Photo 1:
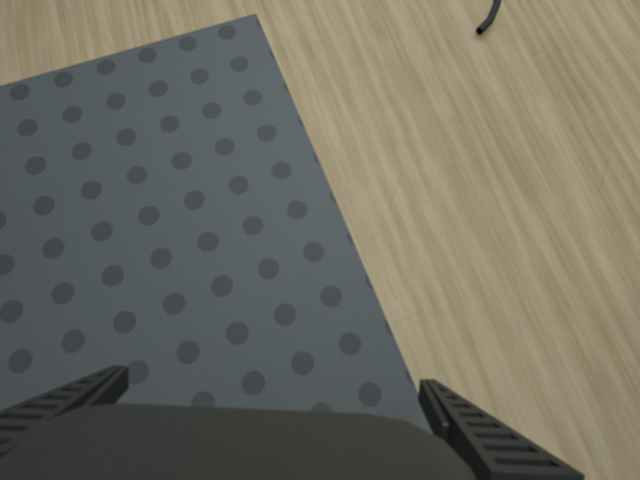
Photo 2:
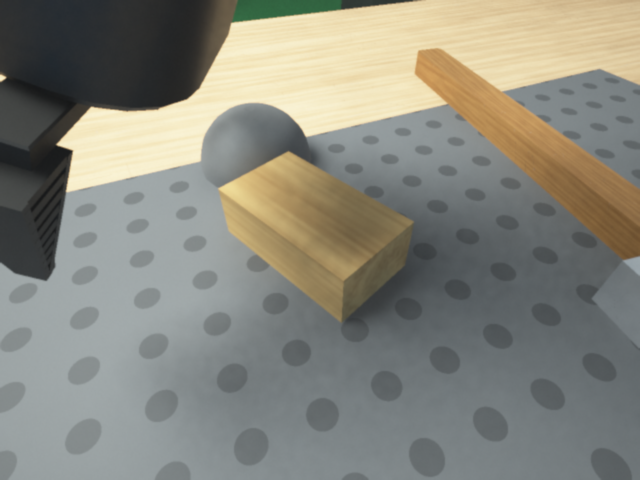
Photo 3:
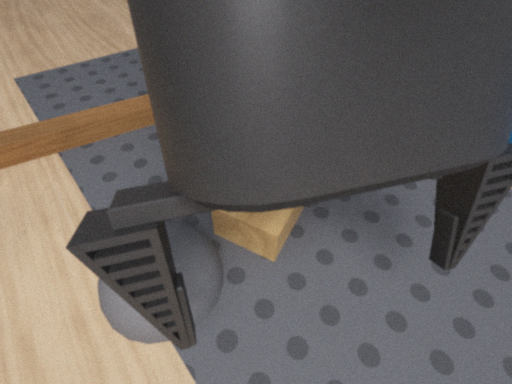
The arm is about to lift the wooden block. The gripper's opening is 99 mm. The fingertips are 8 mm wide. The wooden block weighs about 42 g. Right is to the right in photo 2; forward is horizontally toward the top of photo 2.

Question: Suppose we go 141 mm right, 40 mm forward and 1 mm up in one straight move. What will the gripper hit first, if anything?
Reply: Nothing
